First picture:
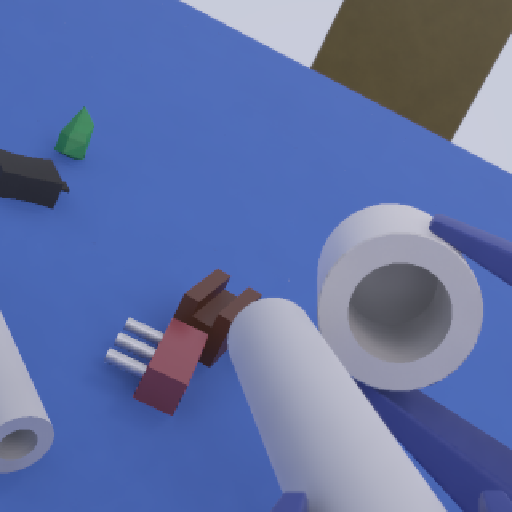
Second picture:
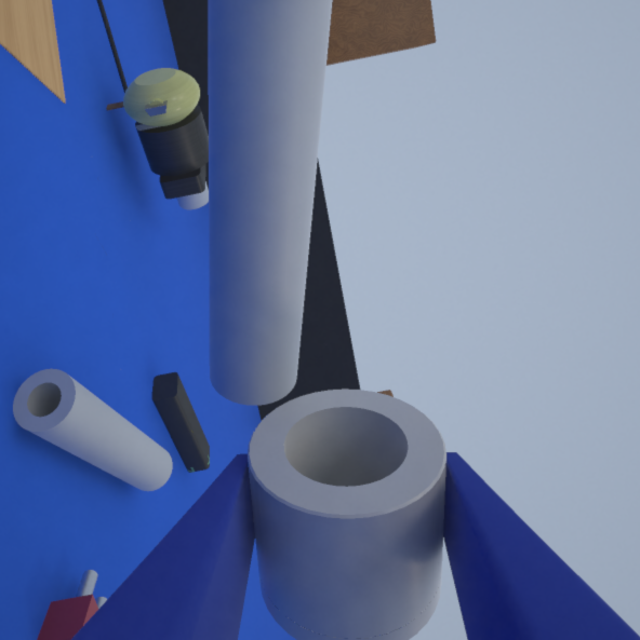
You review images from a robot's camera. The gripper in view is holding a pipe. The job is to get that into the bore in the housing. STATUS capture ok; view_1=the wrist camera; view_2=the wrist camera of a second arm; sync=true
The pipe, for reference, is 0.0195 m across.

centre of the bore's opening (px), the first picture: (400, 313)
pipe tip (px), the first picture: (270, 339)
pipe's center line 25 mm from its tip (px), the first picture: (292, 380)
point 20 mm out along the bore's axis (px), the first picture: (408, 344)
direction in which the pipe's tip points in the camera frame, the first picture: [-0.22, -0.17, 0.96]
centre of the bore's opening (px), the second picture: (345, 443)
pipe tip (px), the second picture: (253, 373)
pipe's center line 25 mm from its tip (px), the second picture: (257, 281)
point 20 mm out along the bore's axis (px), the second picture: (342, 350)
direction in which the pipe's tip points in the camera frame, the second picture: [-0.07, 0.85, 0.52]
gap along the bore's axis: 2.3 mm
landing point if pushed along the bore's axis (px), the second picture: (254, 382)
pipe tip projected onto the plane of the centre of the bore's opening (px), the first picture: (271, 336)
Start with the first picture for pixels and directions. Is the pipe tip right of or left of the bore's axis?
left
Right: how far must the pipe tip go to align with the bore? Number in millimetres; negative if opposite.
29.2
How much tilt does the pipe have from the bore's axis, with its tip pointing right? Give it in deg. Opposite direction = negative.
-13
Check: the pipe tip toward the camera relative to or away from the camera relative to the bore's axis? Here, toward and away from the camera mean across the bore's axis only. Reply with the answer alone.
away
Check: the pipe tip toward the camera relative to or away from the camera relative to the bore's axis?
away
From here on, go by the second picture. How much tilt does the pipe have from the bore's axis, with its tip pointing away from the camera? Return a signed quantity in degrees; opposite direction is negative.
11
